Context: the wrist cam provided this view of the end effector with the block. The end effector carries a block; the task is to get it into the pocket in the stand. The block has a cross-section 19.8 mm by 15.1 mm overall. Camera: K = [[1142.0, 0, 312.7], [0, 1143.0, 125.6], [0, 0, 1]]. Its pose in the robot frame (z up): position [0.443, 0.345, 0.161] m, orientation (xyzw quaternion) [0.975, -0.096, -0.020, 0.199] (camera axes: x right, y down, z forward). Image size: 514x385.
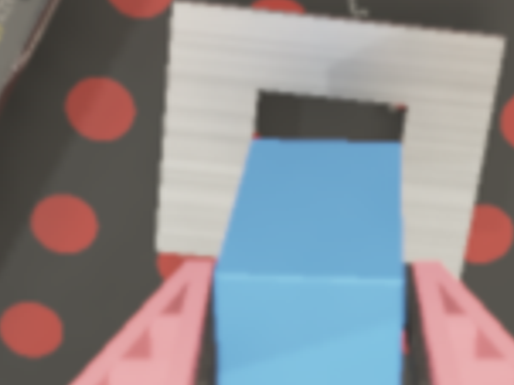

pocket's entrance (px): (326, 151)
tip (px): (325, 192)
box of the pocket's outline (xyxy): [246, 88, 408, 211]
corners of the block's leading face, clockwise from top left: (251, 138), (400, 142), (397, 243), (253, 239)
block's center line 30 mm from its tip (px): (311, 310)
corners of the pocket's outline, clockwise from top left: (257, 88), (408, 105), (391, 211), (246, 195)
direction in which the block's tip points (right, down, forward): [0.06, -0.38, 0.92]
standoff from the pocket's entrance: 13 mm
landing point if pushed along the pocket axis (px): (324, 152)
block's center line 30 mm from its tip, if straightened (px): (328, 312)

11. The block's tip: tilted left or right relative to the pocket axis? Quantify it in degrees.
right, 3°

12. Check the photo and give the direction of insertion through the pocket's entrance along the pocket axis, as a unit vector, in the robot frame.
[0.00, 0.00, -1.00]

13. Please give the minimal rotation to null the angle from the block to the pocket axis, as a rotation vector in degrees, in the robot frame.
[1, 3, 0]

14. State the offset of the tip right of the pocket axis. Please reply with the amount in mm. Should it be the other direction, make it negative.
0

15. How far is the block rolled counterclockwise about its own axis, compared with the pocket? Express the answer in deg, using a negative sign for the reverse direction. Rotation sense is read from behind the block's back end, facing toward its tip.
+7

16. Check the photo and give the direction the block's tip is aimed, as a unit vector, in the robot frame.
[0.06, -0.02, -1.00]
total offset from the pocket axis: 0 mm
